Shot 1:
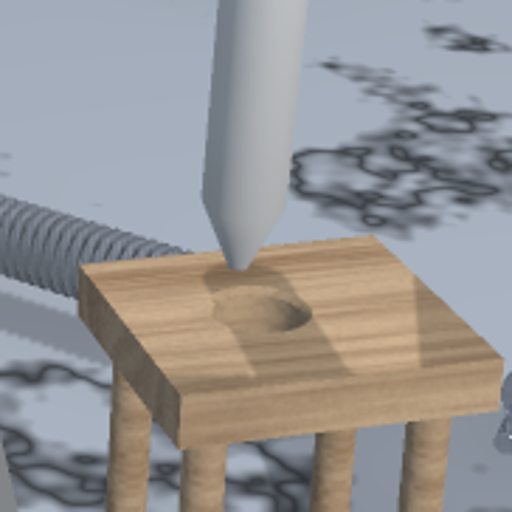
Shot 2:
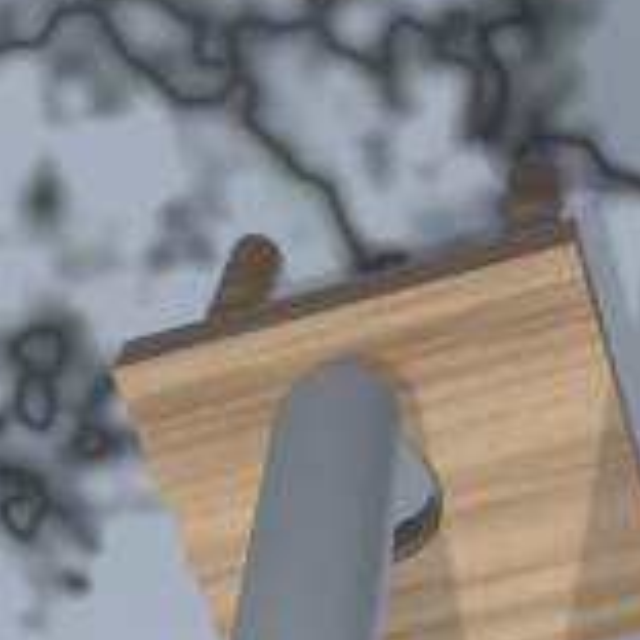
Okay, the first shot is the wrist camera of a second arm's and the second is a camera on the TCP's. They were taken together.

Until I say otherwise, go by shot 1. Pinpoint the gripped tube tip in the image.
(237, 265)

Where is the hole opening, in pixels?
(258, 308)

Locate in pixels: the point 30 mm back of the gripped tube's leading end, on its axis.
(259, 40)

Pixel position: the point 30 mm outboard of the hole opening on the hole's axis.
(276, 64)

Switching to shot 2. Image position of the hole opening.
(369, 499)

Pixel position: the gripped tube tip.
(348, 370)

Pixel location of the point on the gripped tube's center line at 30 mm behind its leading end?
(316, 576)

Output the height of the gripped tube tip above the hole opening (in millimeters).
0.3 mm

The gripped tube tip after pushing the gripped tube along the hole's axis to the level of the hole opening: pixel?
(349, 368)

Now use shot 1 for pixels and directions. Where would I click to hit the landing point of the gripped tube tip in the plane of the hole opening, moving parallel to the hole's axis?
(237, 267)

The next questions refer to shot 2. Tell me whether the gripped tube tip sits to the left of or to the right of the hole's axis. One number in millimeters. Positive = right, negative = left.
-3.7

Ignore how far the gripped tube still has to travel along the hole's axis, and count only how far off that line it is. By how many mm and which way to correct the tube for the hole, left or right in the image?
3.7 mm right

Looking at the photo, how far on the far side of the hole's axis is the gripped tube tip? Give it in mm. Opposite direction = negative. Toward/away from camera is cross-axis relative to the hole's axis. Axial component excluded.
-10.5

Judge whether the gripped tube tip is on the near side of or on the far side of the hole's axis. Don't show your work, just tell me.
Near side

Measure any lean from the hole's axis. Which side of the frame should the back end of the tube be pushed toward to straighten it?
Left

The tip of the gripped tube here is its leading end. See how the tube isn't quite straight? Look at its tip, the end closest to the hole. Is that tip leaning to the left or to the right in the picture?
Left

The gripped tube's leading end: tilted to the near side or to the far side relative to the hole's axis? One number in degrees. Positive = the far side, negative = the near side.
-7

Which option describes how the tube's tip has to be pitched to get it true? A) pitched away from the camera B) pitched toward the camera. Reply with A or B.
A
